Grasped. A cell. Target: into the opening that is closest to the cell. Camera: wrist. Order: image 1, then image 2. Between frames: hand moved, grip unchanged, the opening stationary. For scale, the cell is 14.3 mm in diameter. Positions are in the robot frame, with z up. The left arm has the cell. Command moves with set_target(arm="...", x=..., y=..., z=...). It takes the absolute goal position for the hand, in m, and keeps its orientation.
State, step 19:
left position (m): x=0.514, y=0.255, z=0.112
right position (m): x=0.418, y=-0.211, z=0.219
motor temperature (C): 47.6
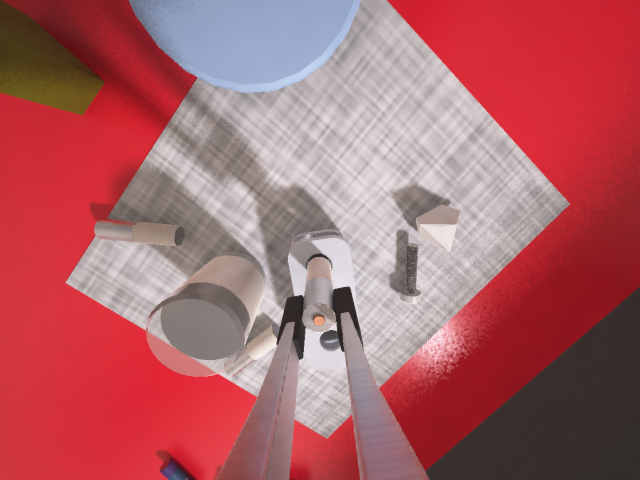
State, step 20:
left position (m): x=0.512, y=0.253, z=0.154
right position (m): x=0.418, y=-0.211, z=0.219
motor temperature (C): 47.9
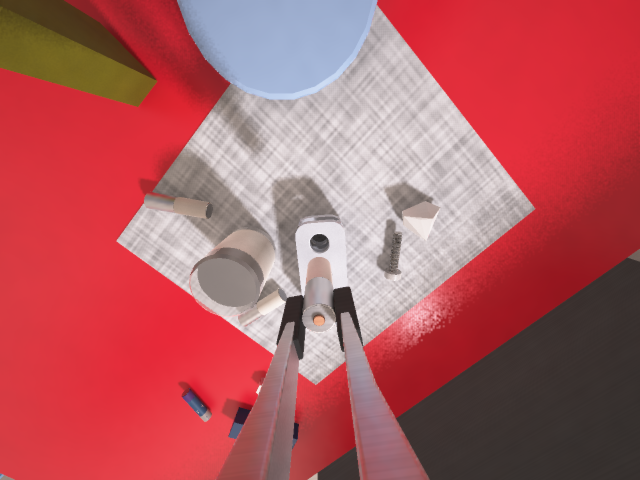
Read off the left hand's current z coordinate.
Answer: 0.154
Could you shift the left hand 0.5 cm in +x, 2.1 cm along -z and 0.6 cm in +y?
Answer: set_target(arm="left", x=0.517, y=0.259, z=0.133)
